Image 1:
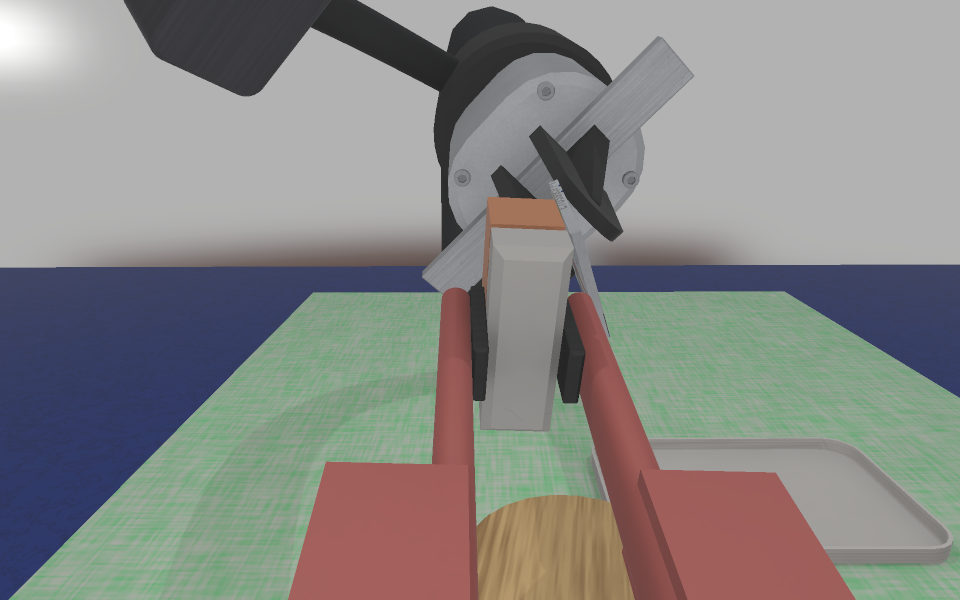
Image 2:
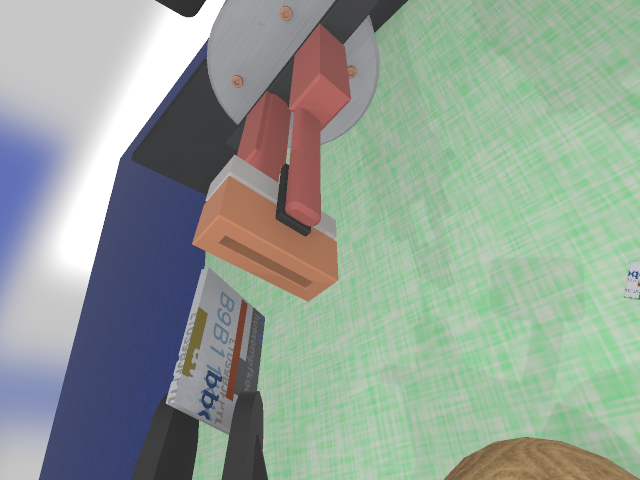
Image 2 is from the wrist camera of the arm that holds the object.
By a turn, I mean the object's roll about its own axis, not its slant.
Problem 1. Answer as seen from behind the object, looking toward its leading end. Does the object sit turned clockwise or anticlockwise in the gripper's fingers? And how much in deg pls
28° anticlockwise
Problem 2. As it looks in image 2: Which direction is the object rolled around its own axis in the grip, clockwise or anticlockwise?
anticlockwise
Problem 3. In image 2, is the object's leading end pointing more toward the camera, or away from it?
away
